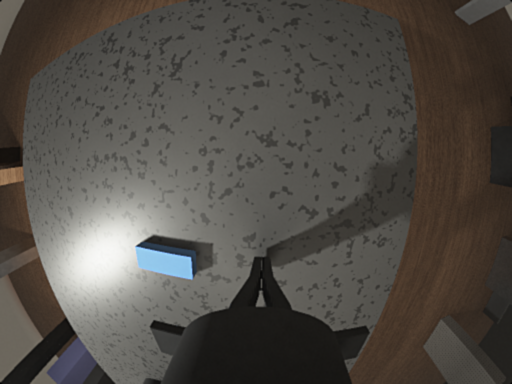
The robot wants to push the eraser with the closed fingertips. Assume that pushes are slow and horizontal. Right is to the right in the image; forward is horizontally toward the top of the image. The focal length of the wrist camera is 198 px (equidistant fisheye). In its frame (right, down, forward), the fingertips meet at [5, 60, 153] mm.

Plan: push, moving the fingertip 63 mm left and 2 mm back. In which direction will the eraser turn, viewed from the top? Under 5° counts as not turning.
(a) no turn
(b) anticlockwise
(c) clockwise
a
